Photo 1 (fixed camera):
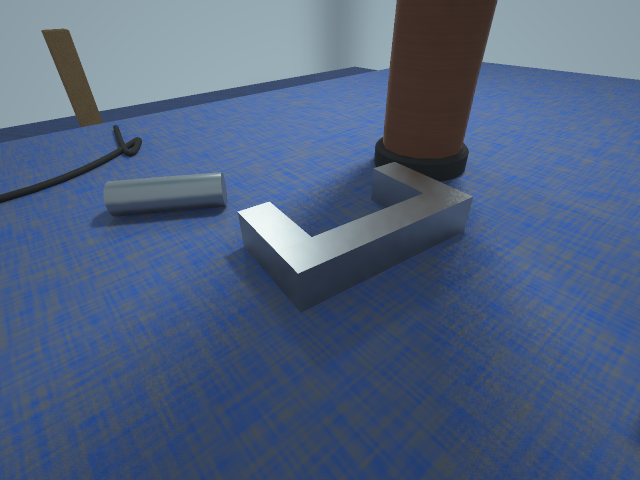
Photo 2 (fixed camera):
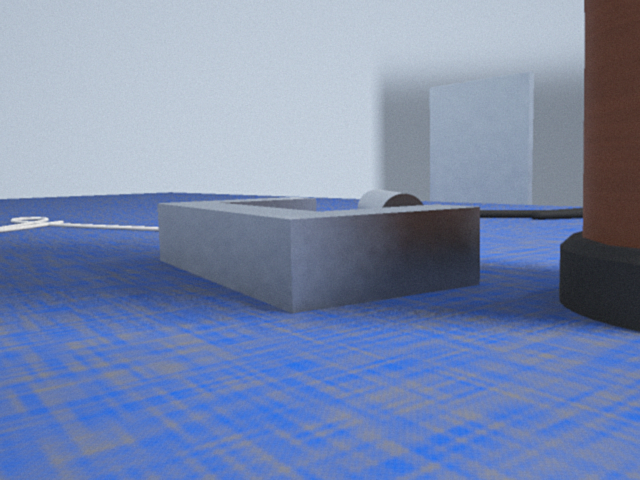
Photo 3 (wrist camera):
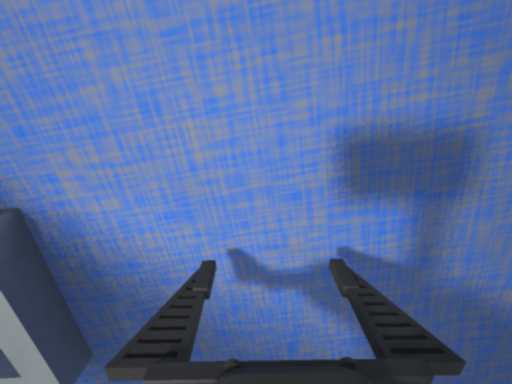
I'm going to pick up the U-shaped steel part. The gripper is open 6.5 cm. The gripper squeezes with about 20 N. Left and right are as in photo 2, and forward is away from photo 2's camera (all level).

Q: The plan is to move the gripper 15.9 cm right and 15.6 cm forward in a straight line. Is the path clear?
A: No
